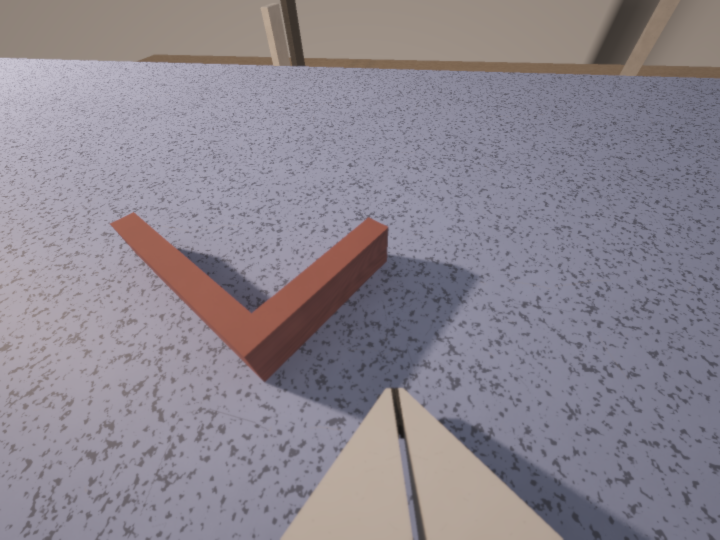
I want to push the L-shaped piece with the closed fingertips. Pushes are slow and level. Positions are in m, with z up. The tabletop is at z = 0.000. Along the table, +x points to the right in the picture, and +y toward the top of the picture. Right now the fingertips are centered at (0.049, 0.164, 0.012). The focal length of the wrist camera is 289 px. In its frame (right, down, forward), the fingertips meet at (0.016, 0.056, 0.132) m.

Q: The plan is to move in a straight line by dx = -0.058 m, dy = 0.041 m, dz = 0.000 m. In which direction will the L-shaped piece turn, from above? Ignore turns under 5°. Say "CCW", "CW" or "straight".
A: straight

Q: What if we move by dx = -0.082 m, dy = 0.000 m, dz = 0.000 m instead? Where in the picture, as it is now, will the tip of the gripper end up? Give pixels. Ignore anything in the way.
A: (216, 395)

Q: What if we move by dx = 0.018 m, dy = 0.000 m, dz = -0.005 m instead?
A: (433, 396)

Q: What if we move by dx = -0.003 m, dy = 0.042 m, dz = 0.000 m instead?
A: (382, 313)
